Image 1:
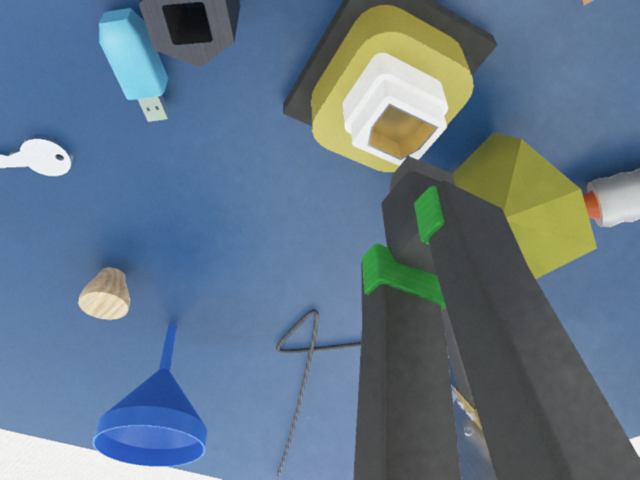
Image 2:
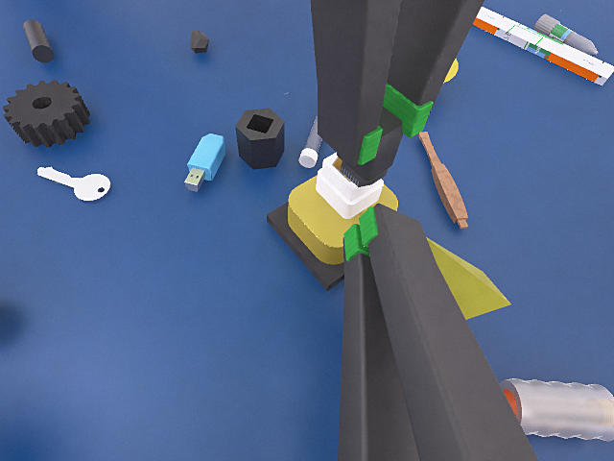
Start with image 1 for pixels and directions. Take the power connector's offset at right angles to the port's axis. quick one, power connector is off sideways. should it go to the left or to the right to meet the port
to the left
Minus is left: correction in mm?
-2.8 mm
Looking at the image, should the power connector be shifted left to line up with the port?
Yes
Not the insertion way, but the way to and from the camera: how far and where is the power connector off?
12.0 mm too far from the camera
